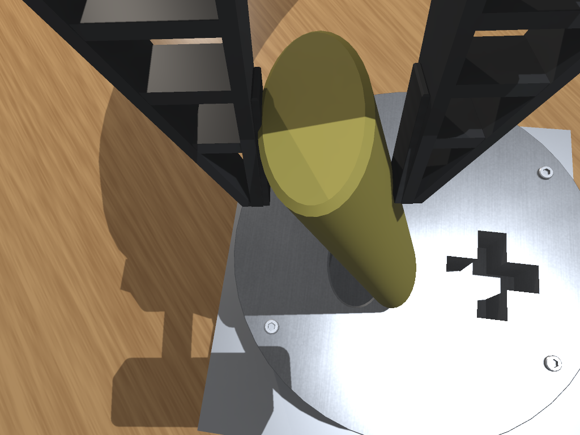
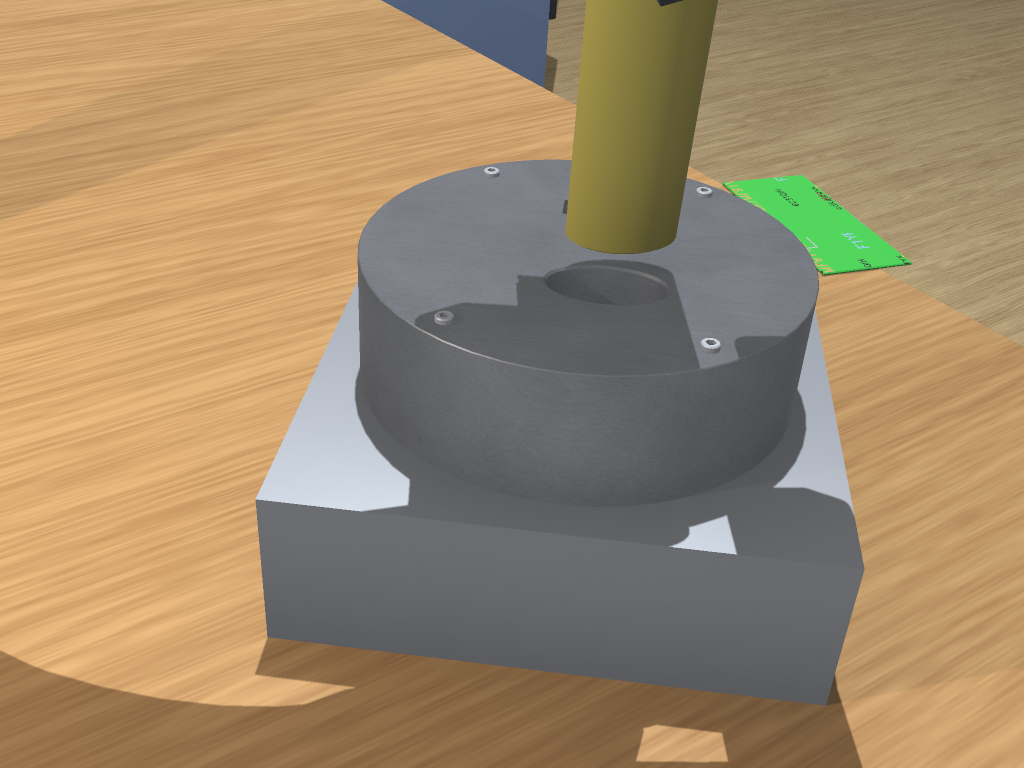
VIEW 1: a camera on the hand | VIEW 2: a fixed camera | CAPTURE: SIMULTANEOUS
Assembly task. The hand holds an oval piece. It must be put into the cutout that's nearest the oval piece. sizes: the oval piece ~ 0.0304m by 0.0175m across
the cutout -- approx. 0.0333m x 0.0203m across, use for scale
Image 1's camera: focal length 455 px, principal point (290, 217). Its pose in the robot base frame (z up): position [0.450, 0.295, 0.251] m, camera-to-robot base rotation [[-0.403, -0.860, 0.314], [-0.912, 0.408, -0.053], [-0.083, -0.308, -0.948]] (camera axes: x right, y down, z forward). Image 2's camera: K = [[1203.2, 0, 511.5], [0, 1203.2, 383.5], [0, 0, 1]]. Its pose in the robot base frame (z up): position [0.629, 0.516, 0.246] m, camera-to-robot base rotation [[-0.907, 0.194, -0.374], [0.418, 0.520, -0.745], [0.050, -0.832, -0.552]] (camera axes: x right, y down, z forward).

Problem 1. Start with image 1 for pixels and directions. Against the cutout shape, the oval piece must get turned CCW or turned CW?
CW
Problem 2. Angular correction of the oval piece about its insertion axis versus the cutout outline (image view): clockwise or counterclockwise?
clockwise
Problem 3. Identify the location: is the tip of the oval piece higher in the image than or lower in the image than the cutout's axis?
lower
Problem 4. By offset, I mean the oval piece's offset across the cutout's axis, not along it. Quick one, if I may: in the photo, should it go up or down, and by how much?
Up, 3.6 mm
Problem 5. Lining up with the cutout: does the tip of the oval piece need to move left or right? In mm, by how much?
9.8 mm left
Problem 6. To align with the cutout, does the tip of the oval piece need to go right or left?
left
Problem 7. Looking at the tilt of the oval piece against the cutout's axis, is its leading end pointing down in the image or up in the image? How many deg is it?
0.8° down
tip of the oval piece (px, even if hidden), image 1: (389, 263)
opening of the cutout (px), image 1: (357, 259)
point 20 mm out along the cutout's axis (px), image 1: (361, 245)
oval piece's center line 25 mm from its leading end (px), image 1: (379, 244)
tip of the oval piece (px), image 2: (620, 236)
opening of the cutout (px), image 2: (606, 284)
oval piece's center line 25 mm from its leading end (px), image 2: (630, 161)
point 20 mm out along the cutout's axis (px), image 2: (614, 217)
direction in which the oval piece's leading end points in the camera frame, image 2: [-0.04, 0.68, 0.73]
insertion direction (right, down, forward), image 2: [-0.05, 0.83, 0.55]
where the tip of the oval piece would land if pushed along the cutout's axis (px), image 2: (616, 267)
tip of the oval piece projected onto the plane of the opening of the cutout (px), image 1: (385, 268)
